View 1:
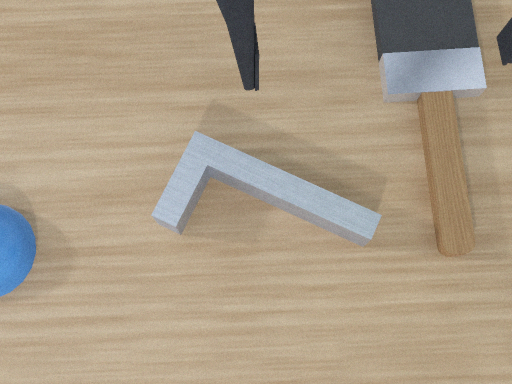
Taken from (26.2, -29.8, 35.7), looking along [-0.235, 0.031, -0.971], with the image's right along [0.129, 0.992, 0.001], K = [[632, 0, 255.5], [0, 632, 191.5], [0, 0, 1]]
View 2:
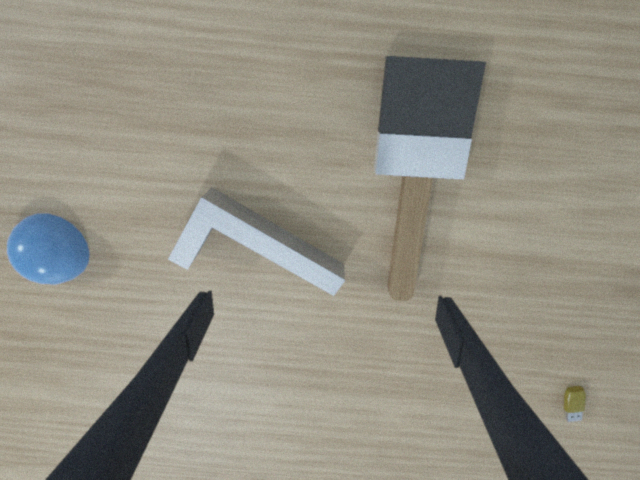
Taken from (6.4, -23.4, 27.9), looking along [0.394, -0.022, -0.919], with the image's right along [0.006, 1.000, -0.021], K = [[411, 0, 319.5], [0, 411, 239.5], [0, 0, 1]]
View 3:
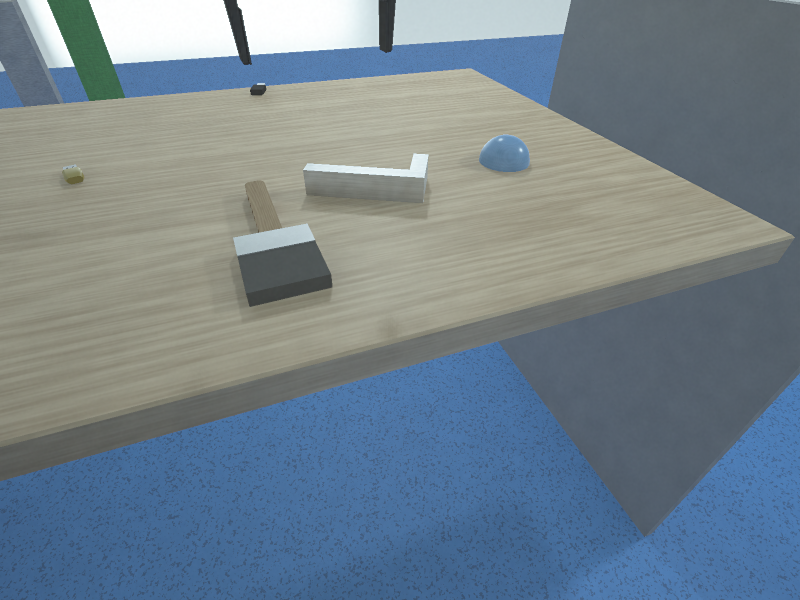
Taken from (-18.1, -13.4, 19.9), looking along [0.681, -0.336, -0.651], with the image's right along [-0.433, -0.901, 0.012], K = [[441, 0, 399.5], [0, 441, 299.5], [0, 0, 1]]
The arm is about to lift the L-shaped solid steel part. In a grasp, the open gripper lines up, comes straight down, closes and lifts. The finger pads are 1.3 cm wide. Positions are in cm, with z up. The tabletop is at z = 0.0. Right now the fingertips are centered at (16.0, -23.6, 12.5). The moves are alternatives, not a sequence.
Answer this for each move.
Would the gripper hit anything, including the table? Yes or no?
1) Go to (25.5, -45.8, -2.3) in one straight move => Yes
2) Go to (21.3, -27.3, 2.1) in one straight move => No
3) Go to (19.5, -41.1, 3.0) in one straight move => No
